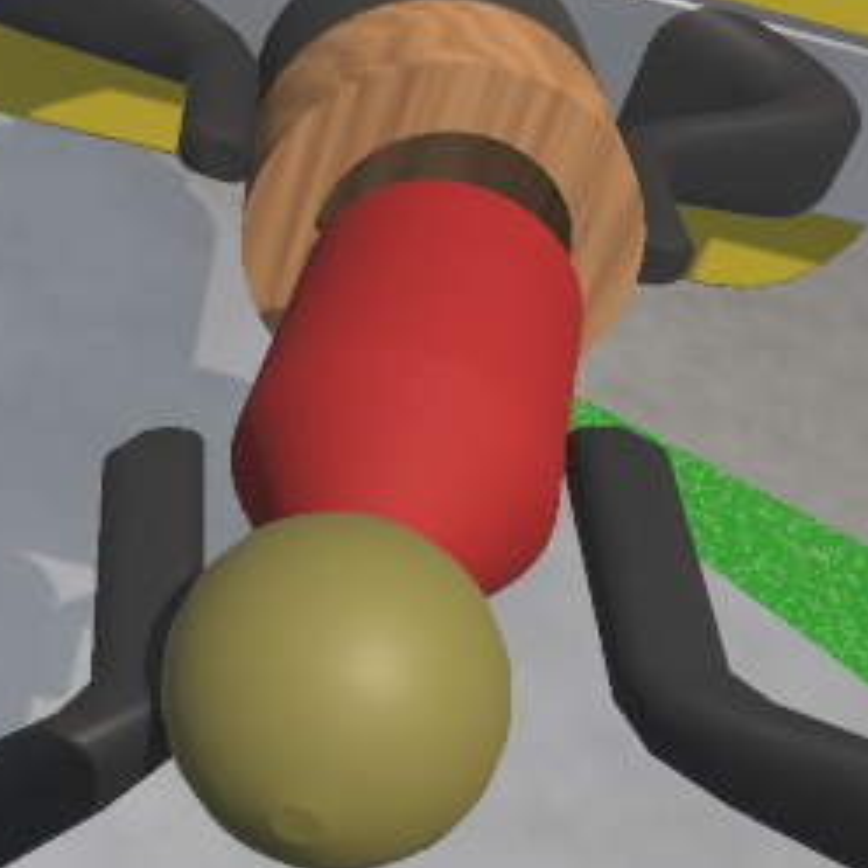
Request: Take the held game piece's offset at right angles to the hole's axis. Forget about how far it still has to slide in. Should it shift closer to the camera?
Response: No

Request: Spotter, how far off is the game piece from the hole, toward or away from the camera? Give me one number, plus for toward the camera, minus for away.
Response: +3 mm

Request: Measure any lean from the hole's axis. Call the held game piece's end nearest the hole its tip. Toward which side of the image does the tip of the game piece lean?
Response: Right

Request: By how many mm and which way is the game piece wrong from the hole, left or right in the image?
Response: 1 mm left
